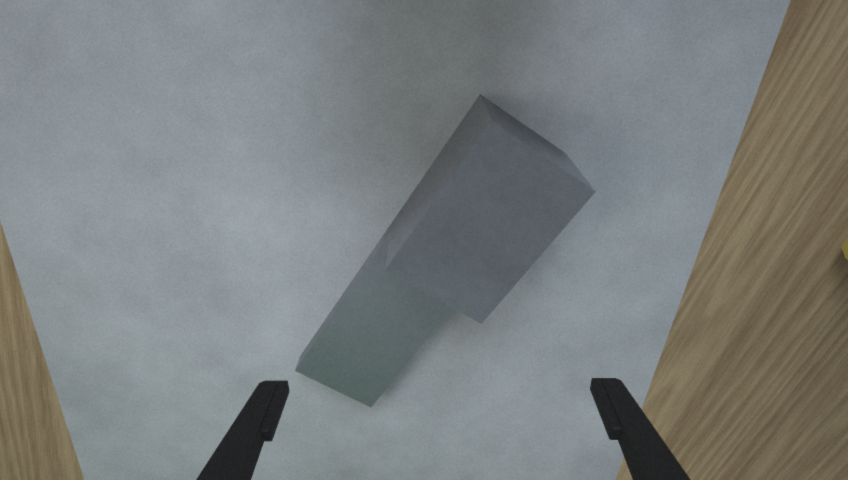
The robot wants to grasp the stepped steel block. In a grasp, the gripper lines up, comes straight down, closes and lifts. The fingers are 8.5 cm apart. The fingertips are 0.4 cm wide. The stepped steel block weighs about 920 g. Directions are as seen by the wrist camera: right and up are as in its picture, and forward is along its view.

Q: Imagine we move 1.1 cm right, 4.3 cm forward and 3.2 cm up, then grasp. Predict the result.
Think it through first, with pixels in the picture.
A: Open fingertips: (351, 264) and (582, 261)
Their height above the table: 1.8 cm
Way in: clear.
The fingers overlap it by 2.1 cm from their tips.
They meet a corner or a slope.
That's too steep for friction to hold.
Answer: It slips out as the fingers close.
